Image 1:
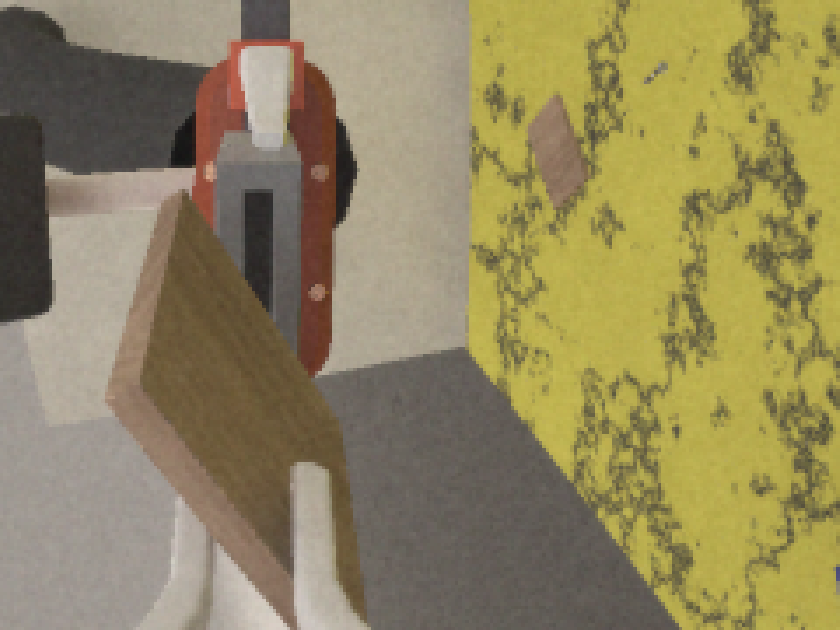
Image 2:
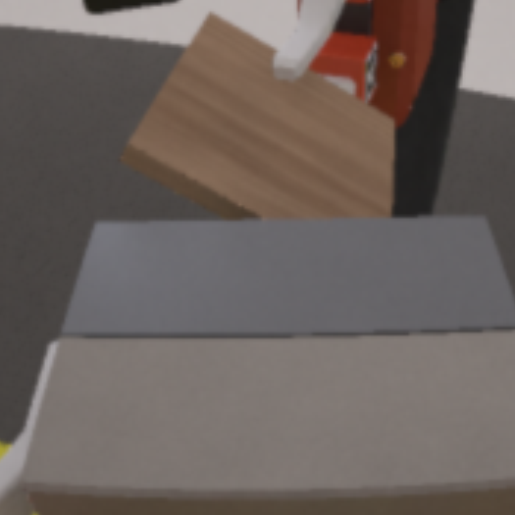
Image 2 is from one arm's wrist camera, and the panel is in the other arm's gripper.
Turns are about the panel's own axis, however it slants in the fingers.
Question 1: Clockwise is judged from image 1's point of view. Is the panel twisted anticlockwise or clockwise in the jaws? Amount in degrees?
anticlockwise, 31°

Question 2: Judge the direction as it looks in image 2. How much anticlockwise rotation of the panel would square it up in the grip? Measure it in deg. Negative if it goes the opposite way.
31

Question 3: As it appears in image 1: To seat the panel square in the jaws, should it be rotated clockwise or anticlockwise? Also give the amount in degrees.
clockwise, 31°
